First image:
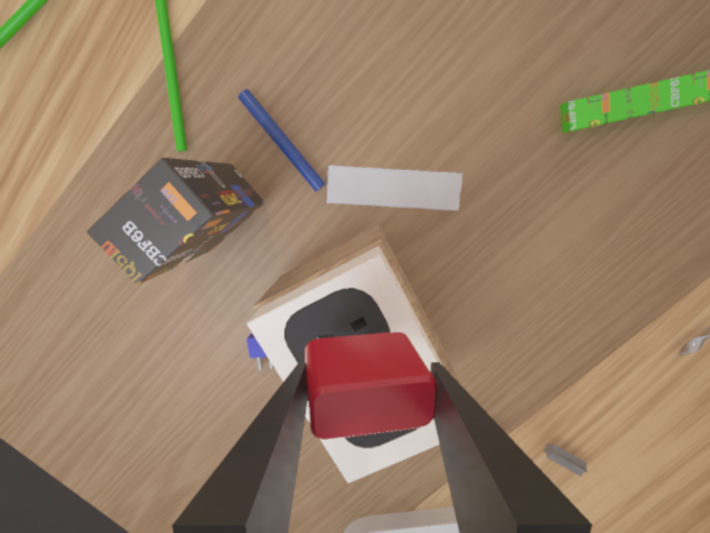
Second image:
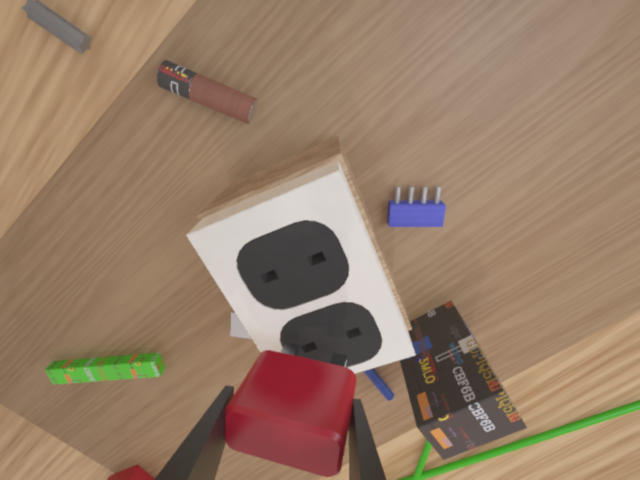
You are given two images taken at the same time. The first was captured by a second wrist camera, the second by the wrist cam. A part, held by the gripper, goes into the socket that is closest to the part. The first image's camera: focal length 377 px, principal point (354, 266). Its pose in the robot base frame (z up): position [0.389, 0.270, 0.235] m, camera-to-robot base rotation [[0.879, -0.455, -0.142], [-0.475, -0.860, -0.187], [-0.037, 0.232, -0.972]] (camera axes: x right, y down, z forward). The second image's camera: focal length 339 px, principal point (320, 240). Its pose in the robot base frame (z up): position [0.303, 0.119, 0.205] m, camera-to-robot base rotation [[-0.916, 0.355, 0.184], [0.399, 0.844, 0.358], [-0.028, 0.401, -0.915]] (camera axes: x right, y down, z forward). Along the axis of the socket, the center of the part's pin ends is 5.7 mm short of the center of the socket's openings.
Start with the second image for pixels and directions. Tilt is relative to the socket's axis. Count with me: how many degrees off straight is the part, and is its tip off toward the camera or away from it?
5 degrees, away from the camera.

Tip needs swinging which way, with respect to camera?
Toward the camera.

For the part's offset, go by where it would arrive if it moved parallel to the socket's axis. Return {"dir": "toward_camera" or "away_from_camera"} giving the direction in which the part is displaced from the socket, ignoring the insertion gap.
{"dir": "away_from_camera"}

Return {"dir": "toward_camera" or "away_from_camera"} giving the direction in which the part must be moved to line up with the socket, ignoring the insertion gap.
{"dir": "toward_camera"}

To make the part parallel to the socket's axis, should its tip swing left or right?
left

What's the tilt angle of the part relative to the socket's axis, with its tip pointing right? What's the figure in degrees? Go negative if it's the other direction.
12

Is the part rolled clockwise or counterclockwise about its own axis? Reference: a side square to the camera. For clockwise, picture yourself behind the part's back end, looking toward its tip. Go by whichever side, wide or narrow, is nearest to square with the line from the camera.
counterclockwise

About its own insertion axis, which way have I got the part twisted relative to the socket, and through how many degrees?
Clockwise, through 28 degrees.

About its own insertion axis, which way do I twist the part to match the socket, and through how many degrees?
Counterclockwise, through 28 degrees.
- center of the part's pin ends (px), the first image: (350, 336)
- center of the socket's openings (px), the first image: (336, 335)
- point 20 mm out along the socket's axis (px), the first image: (332, 355)
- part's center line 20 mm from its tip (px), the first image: (359, 361)
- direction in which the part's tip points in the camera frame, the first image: [-0.17, -0.30, 0.94]
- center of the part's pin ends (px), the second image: (315, 351)
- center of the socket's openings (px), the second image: (330, 340)
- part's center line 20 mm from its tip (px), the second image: (303, 382)
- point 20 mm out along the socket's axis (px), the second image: (330, 373)
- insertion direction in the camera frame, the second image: [0.03, -0.40, 0.92]
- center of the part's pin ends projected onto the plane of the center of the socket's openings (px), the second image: (316, 342)
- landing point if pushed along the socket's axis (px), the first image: (351, 331)
